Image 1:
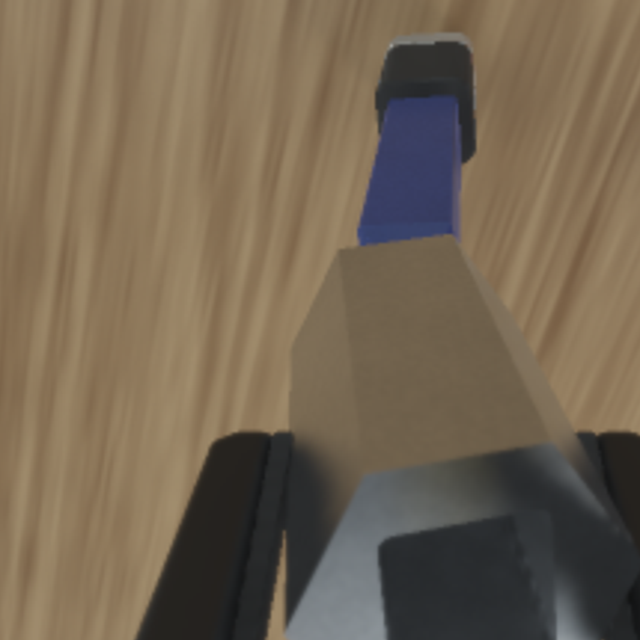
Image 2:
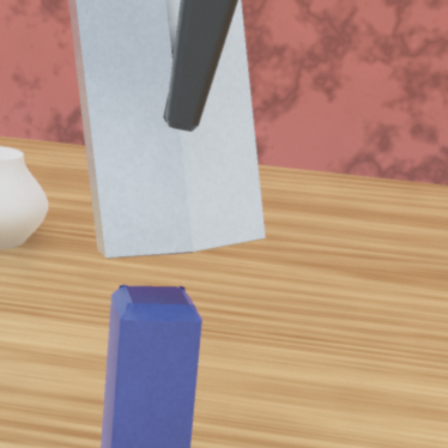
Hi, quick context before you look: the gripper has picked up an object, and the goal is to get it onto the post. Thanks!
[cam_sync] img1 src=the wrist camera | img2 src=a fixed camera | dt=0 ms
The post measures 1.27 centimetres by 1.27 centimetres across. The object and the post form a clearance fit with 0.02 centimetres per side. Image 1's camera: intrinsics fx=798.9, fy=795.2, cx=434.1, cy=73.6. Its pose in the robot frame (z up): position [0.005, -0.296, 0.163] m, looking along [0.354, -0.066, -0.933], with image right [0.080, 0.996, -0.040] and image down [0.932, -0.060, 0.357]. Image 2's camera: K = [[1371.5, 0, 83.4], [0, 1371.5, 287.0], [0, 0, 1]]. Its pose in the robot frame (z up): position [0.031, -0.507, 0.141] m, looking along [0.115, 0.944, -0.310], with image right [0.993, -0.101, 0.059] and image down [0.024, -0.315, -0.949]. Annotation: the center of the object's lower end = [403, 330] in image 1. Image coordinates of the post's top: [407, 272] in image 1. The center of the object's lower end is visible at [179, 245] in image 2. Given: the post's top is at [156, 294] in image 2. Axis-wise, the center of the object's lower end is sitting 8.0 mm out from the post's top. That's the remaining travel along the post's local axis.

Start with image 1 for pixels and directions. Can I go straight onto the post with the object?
No. Tilt the object's tail end 10.5 degrees left and 11.2 degrees to the far side, pivoting on its leading end. Shift the object 2.8 mm to the near side. Then guide it straight on.
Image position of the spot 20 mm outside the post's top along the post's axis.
[394, 381]
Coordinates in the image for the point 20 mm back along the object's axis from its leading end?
[428, 430]
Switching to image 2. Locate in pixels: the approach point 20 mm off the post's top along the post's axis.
[166, 168]
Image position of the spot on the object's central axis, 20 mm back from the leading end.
[164, 115]
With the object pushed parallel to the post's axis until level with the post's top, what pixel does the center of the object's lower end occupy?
[175, 295]
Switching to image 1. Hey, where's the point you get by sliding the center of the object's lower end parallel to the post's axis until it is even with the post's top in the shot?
[408, 290]
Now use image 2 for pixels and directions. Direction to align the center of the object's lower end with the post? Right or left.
left
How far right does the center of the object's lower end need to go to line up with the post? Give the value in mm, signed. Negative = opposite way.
-2.8
